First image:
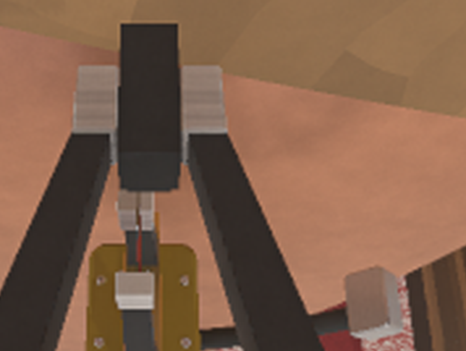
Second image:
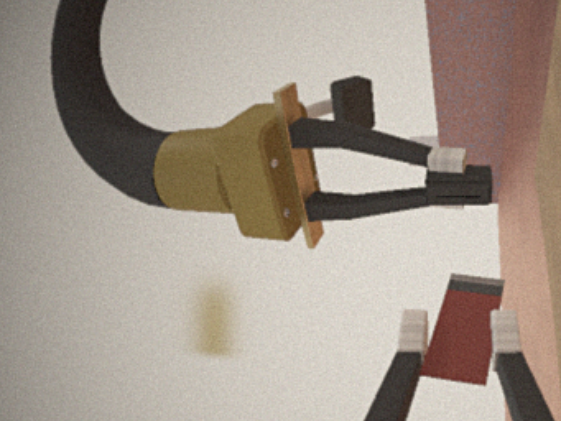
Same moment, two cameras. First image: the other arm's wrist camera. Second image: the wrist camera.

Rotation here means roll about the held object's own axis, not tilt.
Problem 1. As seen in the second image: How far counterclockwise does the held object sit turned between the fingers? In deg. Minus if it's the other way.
1
